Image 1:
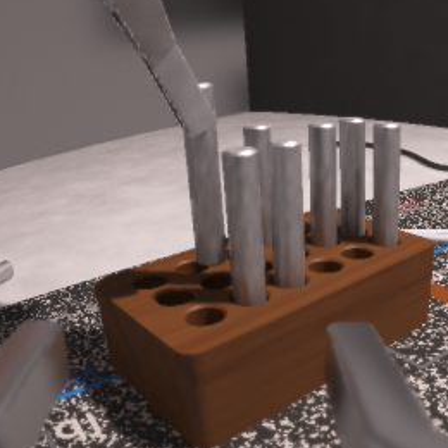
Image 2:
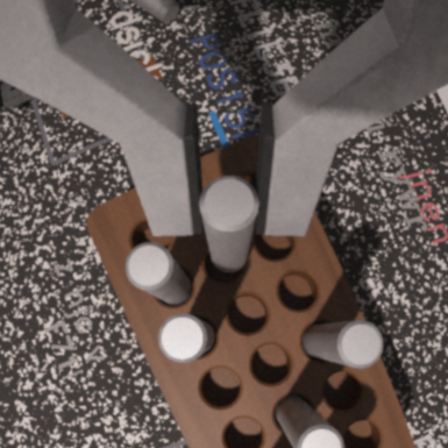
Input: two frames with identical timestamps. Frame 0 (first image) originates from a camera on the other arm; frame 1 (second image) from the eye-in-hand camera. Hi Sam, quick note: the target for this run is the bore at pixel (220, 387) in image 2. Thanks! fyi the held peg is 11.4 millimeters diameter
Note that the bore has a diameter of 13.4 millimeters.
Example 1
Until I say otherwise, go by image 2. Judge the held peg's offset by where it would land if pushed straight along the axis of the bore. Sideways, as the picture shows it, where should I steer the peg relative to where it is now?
Further left

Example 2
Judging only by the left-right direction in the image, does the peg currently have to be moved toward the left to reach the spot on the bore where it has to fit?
Yes

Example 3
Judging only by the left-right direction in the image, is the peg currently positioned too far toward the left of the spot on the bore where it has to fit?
No

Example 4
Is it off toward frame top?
Yes

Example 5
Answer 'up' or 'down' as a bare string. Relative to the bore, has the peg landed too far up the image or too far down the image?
up
